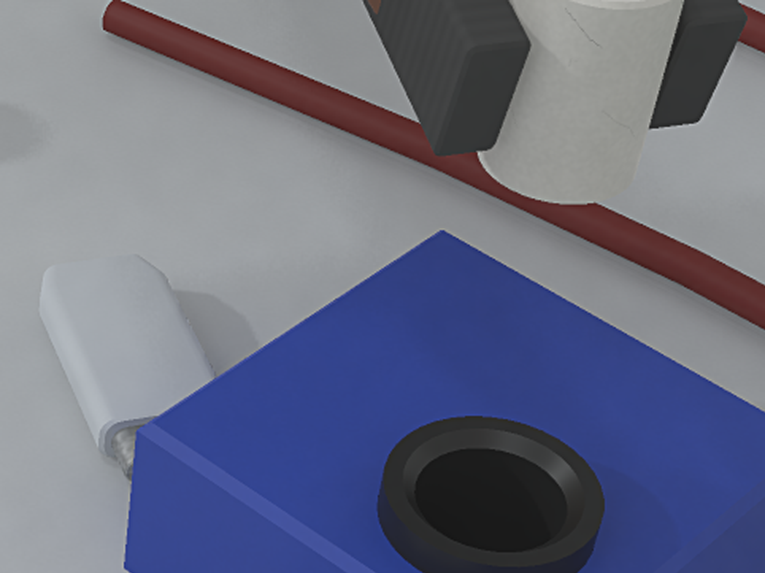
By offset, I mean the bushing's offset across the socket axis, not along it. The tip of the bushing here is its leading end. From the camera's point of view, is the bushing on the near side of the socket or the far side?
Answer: The far side.
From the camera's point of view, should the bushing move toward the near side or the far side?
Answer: Toward the near side.
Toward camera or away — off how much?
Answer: 16 mm away from the camera.
